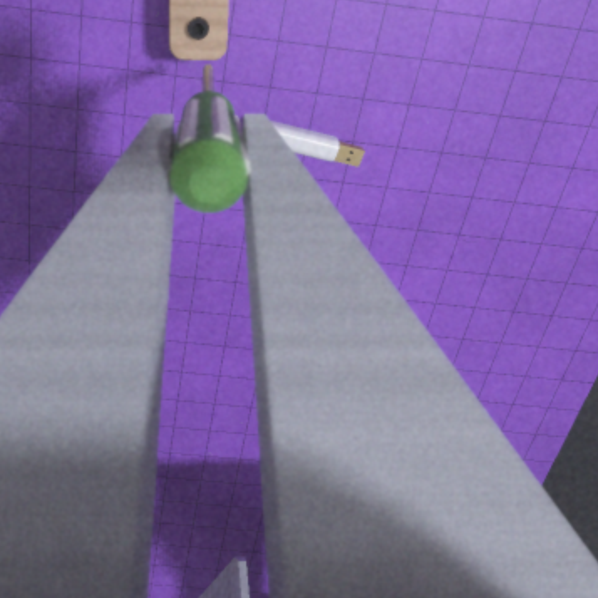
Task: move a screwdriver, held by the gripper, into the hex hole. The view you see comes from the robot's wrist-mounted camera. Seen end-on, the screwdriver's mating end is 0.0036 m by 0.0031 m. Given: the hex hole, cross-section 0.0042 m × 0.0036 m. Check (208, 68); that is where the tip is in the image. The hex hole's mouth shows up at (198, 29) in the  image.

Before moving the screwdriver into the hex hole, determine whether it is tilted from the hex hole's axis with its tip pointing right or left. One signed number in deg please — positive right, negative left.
0
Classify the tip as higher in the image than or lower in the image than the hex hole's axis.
lower
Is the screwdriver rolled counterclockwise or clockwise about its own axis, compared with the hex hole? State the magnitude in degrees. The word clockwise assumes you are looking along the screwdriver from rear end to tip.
Unclear from this view: somewhere between 28° clockwise and 11° counterclockwise. I'd look again from closer, or from another side.
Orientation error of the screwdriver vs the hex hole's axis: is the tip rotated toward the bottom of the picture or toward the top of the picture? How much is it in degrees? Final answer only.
down, 6°
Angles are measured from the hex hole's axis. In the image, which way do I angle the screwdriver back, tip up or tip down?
Tip up
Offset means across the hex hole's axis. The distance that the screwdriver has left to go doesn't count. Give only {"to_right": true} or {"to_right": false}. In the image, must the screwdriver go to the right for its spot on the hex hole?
{"to_right": false}
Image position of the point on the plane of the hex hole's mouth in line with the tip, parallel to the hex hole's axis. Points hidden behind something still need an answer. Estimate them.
(208, 60)
